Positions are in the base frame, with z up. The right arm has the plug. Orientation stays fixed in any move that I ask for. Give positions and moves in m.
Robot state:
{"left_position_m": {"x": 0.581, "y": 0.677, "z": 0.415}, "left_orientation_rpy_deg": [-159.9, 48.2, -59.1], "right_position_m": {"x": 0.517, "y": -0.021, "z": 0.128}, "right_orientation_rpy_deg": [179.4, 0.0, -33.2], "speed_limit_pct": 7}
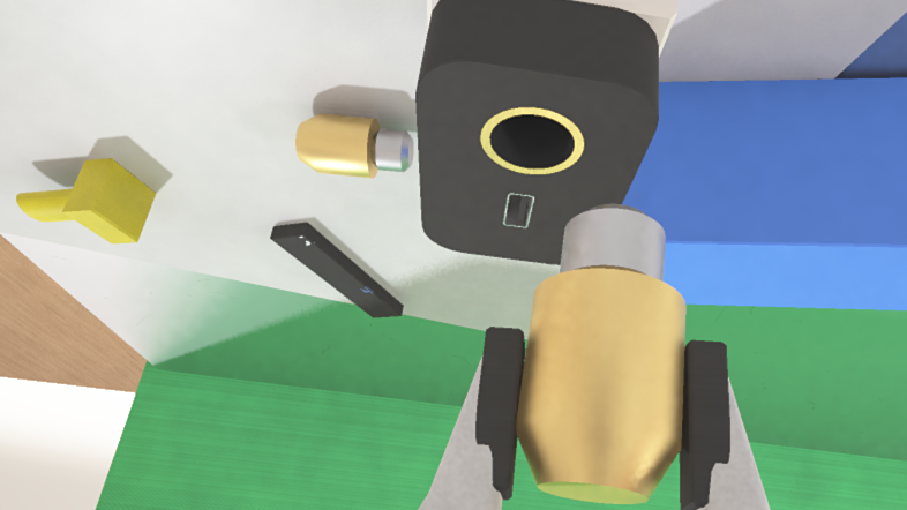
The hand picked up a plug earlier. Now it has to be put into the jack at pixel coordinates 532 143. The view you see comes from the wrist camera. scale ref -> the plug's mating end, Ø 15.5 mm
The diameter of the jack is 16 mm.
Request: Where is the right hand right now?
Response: {"x": 0.517, "y": -0.021, "z": 0.128}

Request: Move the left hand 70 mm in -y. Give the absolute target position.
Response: {"x": 0.581, "y": 0.607, "z": 0.415}

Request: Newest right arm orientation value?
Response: [179.4, 0.0, -33.2]

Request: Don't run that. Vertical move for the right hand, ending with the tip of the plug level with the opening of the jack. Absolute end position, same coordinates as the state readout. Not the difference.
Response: {"x": 0.517, "y": -0.021, "z": 0.105}
